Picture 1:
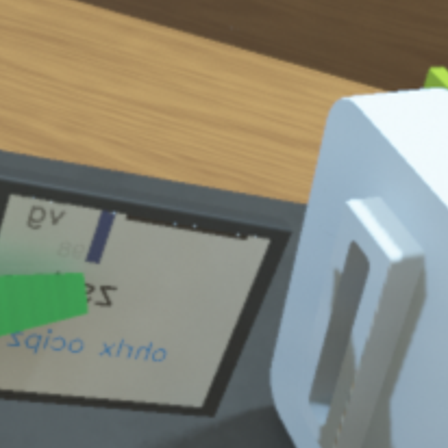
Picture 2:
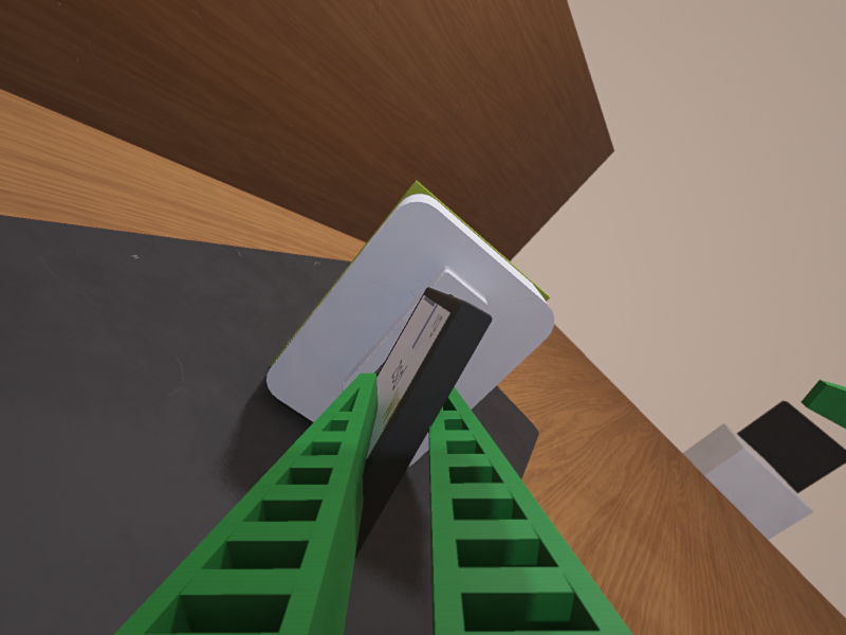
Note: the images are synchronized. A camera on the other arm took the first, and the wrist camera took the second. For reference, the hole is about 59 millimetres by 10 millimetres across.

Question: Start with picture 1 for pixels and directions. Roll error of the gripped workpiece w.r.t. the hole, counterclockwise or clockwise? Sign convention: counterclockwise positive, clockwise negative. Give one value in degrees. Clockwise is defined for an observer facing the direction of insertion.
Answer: 10
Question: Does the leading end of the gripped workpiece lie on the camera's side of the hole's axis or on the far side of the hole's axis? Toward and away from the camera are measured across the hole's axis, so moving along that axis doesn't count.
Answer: Far side
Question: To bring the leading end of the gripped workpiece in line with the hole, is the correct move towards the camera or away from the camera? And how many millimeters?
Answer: 2.6 mm towards
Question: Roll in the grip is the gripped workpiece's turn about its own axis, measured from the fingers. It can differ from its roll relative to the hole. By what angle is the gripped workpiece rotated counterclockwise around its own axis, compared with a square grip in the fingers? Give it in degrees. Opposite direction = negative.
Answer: -30
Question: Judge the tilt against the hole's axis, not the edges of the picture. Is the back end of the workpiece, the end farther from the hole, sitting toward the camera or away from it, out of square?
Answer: Toward the camera
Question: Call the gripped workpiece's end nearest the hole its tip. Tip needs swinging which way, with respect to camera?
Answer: Toward the camera.
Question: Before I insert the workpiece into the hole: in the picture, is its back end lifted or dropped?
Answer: Lifted
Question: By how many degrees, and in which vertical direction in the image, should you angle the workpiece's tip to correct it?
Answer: 15° up
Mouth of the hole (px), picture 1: x=336, y=339
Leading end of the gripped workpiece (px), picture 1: x=247, y=321
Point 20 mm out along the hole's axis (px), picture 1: x=263, y=352
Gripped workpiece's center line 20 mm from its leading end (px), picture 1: x=174, y=311
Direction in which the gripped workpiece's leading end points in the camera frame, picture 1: [0.90, 0.15, 0.40]
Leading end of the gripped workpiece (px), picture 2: x=398, y=356
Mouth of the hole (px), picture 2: x=411, y=349
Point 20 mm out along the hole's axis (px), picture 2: x=408, y=373
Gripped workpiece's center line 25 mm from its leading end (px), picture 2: x=400, y=373
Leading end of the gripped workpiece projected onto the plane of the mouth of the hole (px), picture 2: x=402, y=332
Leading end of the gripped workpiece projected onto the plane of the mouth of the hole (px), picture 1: x=325, y=307
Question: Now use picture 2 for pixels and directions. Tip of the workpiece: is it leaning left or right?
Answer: Left.
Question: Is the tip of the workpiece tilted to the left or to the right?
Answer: The tip is tilted to the left.
